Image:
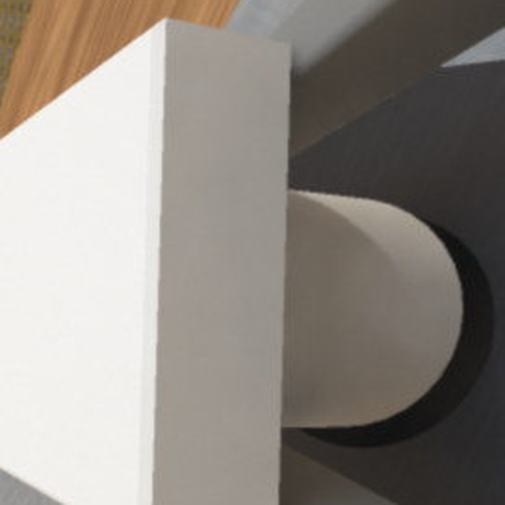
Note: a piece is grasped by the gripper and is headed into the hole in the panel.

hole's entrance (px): [351, 329]
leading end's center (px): [328, 312]
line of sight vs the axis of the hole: 40°
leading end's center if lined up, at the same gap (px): [324, 324]
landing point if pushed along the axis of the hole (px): [355, 317]
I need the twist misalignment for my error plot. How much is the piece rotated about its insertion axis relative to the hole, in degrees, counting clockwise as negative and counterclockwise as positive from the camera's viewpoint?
18°
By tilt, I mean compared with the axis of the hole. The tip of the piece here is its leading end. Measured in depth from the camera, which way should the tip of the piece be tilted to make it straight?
Toward the camera
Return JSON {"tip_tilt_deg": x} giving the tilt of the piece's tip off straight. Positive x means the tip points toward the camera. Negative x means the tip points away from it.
{"tip_tilt_deg": -4}
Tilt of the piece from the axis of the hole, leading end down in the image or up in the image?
up
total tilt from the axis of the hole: 7°
